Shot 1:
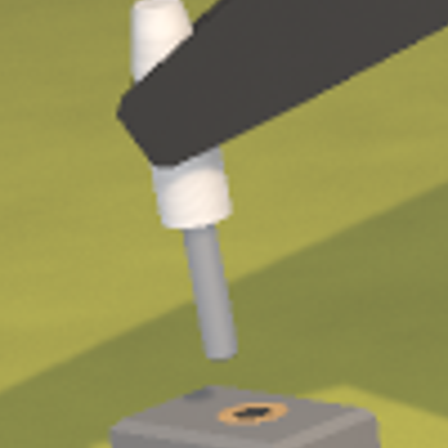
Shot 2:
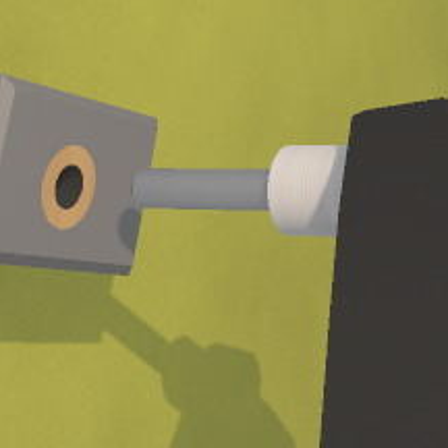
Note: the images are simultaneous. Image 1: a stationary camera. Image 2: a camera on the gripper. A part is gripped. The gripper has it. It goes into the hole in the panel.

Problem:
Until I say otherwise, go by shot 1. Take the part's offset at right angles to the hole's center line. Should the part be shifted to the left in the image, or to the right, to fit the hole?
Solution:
It should be shifted to the right.
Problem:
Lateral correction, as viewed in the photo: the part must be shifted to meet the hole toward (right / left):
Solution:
Right
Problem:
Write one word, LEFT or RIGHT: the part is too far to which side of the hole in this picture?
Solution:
LEFT
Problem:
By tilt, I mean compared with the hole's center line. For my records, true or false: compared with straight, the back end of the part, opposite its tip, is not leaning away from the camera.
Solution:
True
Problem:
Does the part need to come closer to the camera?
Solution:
Yes.
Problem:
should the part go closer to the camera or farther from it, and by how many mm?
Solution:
closer to the camera, 1.5 mm
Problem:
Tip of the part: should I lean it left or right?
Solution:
Left.
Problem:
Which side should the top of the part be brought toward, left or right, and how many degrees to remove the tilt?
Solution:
Right, 4°
